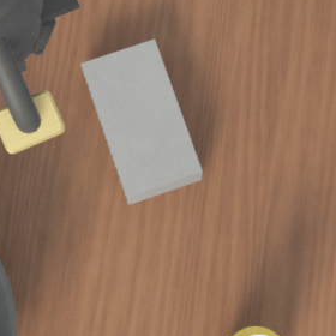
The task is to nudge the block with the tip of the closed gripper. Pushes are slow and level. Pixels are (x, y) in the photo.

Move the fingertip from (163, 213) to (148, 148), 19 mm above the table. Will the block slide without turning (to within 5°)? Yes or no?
Yes

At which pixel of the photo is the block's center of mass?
(141, 122)

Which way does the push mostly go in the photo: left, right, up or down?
up
